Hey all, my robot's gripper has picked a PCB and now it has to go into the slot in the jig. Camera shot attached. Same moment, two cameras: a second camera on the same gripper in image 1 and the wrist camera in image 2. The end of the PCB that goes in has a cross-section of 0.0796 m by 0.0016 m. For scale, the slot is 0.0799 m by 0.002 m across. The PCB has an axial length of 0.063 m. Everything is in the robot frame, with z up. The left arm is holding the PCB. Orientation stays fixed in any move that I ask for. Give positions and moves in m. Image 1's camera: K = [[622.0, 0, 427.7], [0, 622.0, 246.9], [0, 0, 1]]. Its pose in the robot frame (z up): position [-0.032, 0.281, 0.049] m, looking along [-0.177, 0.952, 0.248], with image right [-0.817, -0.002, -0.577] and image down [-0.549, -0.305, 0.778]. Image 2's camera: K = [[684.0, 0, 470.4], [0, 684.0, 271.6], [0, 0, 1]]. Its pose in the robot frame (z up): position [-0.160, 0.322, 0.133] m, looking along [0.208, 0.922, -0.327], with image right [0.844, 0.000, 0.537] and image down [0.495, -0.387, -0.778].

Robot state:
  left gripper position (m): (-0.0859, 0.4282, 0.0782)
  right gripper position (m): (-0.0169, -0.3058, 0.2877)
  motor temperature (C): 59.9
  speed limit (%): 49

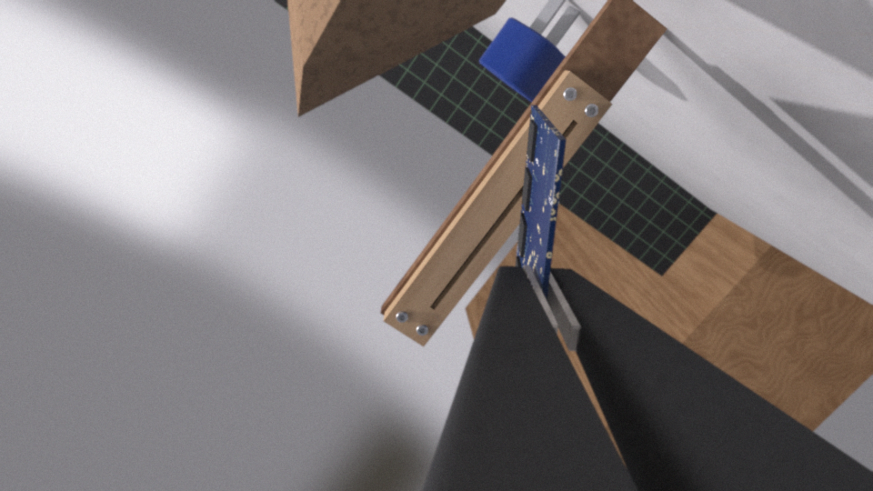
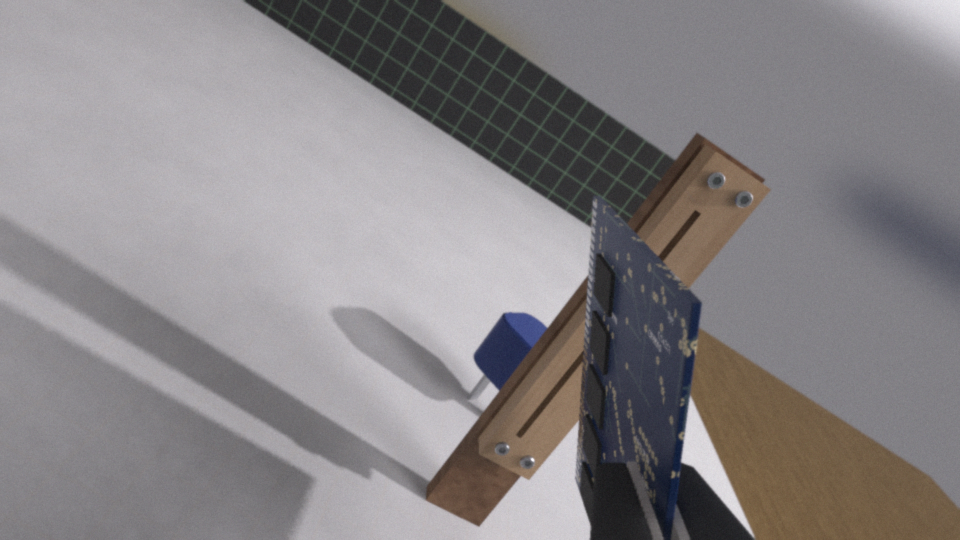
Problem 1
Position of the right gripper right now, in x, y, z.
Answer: (-0.0169, -0.3058, 0.2877)
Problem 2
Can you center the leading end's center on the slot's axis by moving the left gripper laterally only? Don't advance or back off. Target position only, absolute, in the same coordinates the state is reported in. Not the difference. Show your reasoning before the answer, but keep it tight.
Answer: Now at (-0.0859, 0.4282, 0.0782)
Move by (0.0051, 0.0000, 0.0025)
x: -0.0859 + 0.0051 = -0.0808
y: 0.4282 + 0.0000 = 0.4282
z: 0.0782 + 0.0025 = 0.0807
Final answer: (-0.0808, 0.4282, 0.0807)
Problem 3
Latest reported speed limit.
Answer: 49%
